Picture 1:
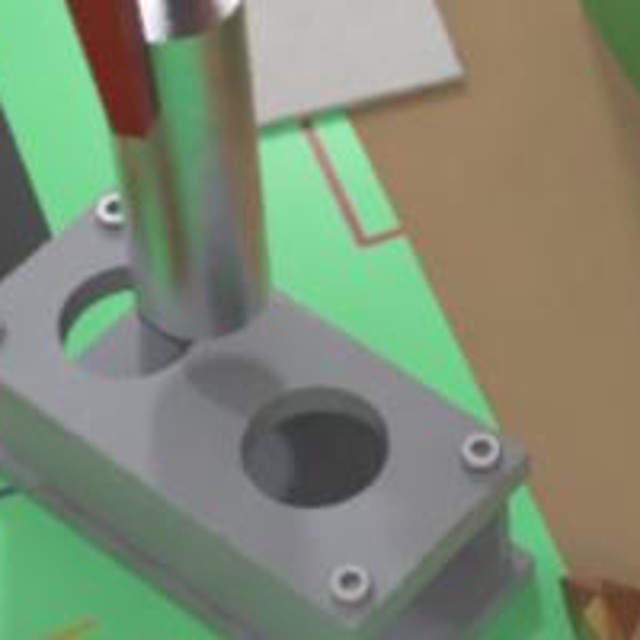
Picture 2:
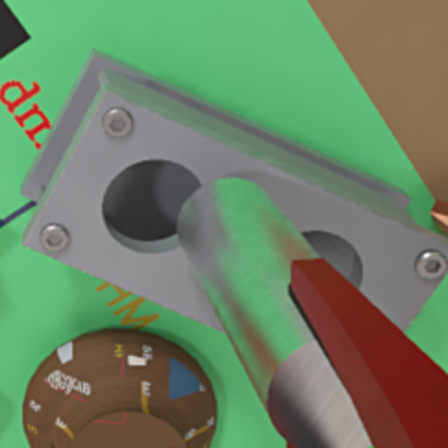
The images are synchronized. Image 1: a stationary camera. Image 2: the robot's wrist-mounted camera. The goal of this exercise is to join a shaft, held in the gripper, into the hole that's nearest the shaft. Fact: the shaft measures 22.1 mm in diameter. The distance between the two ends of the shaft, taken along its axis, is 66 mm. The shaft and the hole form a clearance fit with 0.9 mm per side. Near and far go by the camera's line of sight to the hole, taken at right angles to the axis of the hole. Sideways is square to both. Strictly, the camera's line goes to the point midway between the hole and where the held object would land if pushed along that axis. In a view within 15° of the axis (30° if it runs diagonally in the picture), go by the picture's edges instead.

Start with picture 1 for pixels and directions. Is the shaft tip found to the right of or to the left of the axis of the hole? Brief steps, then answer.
Tip at [203, 285], hole at [129, 321]
Gap along the axis ≈ 11.9 mm
Pushed straight in, it lands at [213, 330]
Its miss has a component of 79.0 px right
Scale that way ≈ 6.11 px/mm
Offset = 79.0 / 6.11 = 12.9 mm
So: right
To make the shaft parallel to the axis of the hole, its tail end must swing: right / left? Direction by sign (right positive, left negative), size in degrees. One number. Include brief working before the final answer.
Tip at [203, 285]
50 mm back along its center line: [173, 65]
If it were straight, that would be at [155, 66]
The difference has a component of 18.2 px right
At about 6.99 px/mm, that's 18.2 / 6.99 = 2.6 mm
Its tail end leans asin(2.6 / 50) = 3° that way, so its tip points left
So: -3
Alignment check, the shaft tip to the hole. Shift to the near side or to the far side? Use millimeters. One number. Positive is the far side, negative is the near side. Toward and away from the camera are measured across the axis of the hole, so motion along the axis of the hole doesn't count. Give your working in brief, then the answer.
Picture 1: tip at [203, 285], hole at [129, 321]
Picture 2: tip at [227, 225], hole at [154, 207]
Let g be the gap along the axis, d the offset away from picture 1's camera, and s the offset to the right in picture 1
s ≈ 12.9 mm
In picture 1 it looks 2.8 mm out along the axis: 0.63 g + 0.77 d - 0.02 s = 2.8
In picture 2 it looks 8.5 mm out along the axis: 0.42 g - 0.9 d - 0.13 s = 8.5
Solving: g = 11.9 mm, d = -5.8 mm
So: 5.8
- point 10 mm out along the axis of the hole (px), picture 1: [119, 282]
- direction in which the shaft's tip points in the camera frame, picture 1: [-0.04, 0.52, 0.85]
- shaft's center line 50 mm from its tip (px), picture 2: [304, 342]
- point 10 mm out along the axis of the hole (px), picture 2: [160, 225]
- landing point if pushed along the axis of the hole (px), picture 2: [216, 203]
